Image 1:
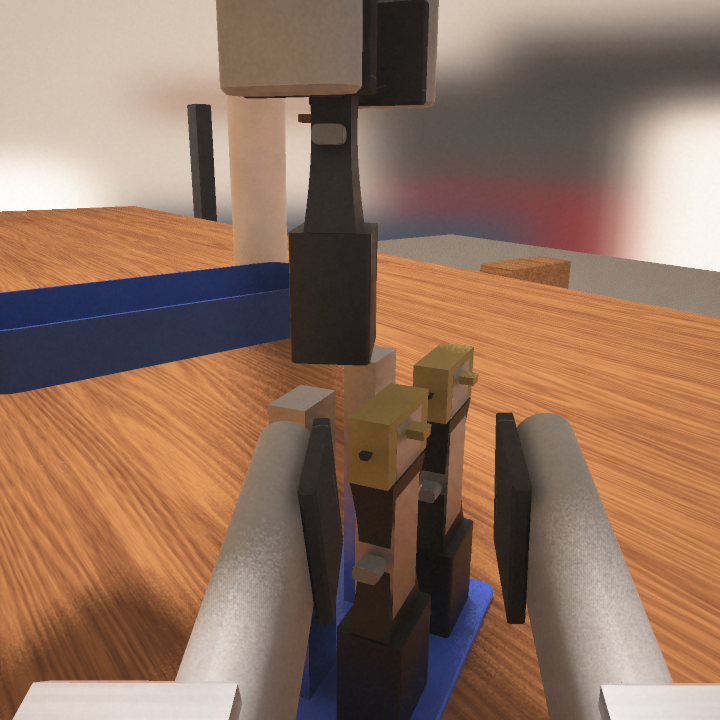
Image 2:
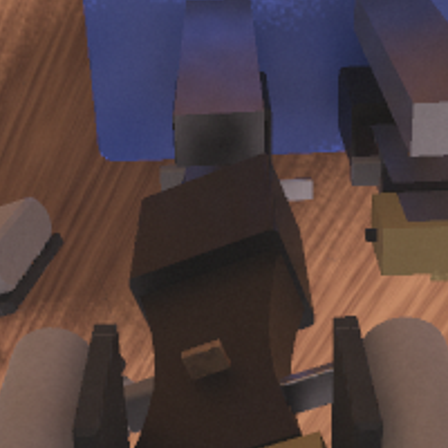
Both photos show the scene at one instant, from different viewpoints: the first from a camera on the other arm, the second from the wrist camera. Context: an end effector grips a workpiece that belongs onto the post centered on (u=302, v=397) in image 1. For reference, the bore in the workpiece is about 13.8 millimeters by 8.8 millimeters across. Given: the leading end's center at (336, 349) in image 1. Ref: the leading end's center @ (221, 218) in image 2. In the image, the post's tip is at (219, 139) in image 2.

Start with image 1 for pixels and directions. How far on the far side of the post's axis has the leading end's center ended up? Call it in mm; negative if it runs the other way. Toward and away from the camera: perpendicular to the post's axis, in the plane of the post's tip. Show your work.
Image 1: leading end at (336, 349), post at (302, 397)
Image 2: leading end at (221, 218), post at (219, 139)
Let g be the gap along the axis, d the offset away from image 1's camera, and s the offset to the right in image 1
s ≈ 6.8 mm
In image 1 it looks 9.1 mm out along the axis: 0.94 g + 0.35 d - 0.01 s = 9.1
In image 2 it looks 0.1 mm across the axis (right is positive): 0.87 d + 0.5 s = 0.1
Solving: g = 11.2 mm, d = -3.8 mm
So: -3.8
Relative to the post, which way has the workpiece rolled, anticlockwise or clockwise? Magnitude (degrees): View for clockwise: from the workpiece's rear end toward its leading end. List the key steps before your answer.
Across its leading end, its midline runs from (299, 348) to (373, 351)
Matched to the post, that would run from (303, 345) to (370, 354)
So it's rolled about 20° anticlockwise
So: 20° anticlockwise
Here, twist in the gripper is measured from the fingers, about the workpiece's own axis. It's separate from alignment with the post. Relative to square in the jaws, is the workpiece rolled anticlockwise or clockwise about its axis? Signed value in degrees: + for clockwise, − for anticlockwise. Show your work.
Across its leading end, its midline runs from (299, 348) to (373, 351)
Square in the fingers, that would run from (303, 345) to (370, 354)
So it's rolled about 20° anticlockwise
So: -20
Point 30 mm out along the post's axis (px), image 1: (300, 251)
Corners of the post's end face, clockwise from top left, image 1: (267, 404), (300, 384), (335, 390), (304, 411)
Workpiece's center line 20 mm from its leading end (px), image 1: (335, 247)
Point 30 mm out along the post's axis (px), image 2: (220, 228)
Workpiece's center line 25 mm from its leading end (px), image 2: (222, 308)
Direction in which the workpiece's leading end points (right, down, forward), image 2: [0.06, -0.46, 0.89]
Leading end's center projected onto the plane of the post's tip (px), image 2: (220, 186)
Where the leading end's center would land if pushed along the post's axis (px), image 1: (336, 403)
